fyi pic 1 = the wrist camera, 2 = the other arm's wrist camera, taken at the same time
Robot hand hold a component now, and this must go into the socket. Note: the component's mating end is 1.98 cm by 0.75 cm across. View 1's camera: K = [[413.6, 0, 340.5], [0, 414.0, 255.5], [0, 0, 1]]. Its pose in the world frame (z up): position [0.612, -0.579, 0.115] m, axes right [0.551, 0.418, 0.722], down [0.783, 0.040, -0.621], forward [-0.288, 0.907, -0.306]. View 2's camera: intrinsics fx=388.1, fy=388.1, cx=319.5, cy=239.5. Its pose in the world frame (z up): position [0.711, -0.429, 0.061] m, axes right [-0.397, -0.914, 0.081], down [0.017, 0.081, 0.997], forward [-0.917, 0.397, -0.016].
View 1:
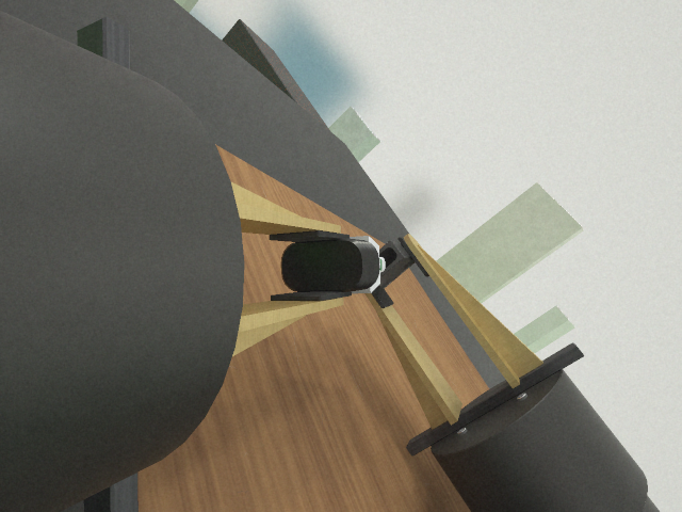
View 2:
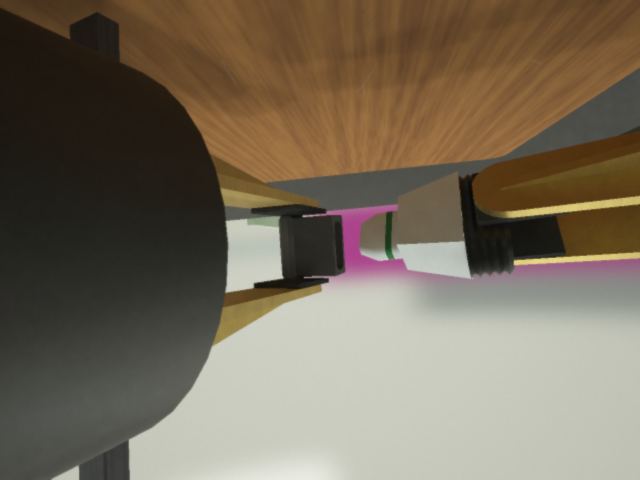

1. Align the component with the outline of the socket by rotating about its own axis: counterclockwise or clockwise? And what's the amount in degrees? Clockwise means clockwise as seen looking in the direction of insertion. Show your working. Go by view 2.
Across its tip, its midline runs from (360, 252) to (363, 225)
Matched to the socket, that would run from (364, 255) to (359, 221)
So it's rolled about 38° clockwise
Answer: 38° counterclockwise
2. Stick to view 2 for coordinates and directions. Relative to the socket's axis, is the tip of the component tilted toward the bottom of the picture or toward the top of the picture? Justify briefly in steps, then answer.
Tip at (362, 238)
30 mm back along its center line: (440, 228)
If it were straight, that would be at (441, 234)
The difference has a component of 6.6 px toward the top of the picture
At about 2.75 px/mm, that's 6.6 / 2.75 = 2.4 mm
Its tail end leans asin(2.4 / 30) = 5° that way, so its tip points toward the bottom of the picture
Answer: Down
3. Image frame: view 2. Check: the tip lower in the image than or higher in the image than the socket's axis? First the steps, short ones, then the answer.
Tip at (362, 238), socket at (339, 244)
Gap along the axis ≈ 9.8 mm
Pushed straight in, it lands at (338, 239)
Its miss has a component of 5.0 px toward the top of the picture
Scale that way ≈ 2.47 px/mm
Offset = 5.0 / 2.47 = 2.0 mm
Answer: Higher
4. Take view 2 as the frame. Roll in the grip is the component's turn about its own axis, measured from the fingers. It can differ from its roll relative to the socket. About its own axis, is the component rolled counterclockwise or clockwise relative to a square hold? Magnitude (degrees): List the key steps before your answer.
Across its tip, its midline runs from (360, 252) to (363, 225)
Square in the fingers, that would run from (360, 252) to (363, 225)
So it's rolled about 0°
Answer: 0°
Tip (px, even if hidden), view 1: (371, 265)
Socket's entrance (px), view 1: (380, 263)
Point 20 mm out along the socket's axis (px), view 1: (367, 261)
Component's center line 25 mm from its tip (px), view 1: (349, 265)
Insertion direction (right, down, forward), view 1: [0.39, 0.06, 0.92]
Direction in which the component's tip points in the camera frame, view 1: [0.45, 0.01, 0.89]
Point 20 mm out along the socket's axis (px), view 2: (387, 242)
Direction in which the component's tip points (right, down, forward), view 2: [-0.91, 0.13, 0.40]
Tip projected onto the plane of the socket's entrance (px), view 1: (377, 265)
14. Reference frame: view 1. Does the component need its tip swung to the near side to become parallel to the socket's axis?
No
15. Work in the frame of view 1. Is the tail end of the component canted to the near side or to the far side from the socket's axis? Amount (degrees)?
3° to the far side
